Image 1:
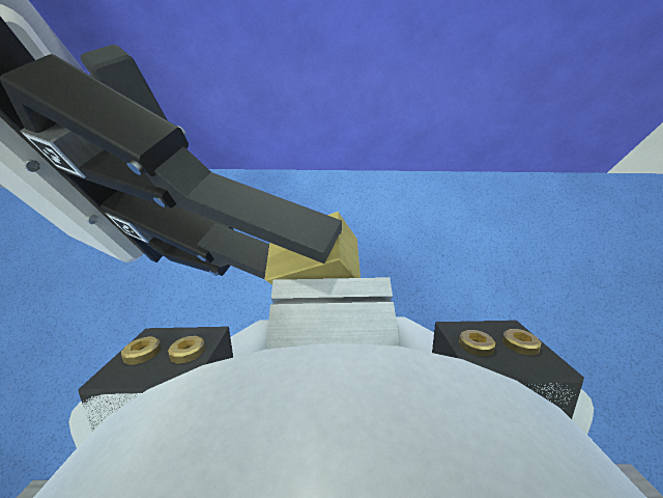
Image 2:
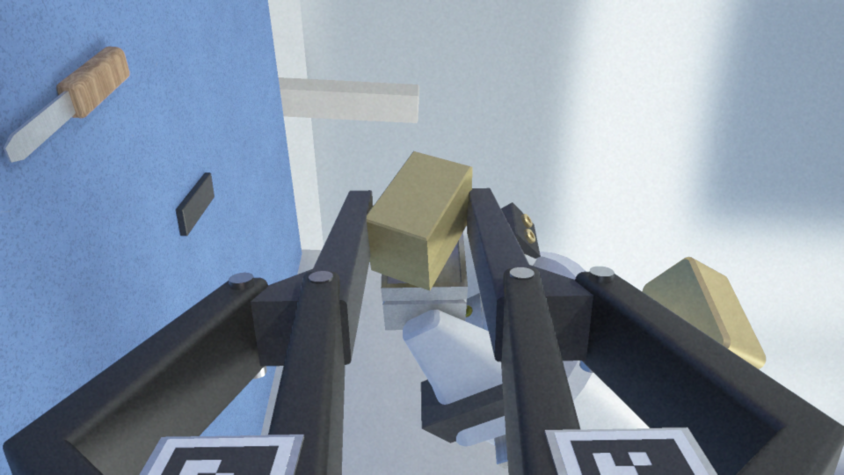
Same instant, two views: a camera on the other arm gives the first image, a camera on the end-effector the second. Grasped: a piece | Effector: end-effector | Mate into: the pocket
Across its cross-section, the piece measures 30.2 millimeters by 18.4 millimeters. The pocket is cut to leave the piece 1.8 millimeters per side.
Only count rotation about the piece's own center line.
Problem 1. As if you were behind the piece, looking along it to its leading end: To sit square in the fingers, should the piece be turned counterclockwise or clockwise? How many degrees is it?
counterclockwise, 26 degrees
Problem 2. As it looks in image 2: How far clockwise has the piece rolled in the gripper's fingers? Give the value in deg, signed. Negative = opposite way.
26
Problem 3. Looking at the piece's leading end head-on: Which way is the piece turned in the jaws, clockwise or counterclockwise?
counterclockwise
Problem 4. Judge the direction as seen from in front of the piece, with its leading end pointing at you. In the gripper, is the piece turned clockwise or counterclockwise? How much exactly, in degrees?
counterclockwise, 26 degrees
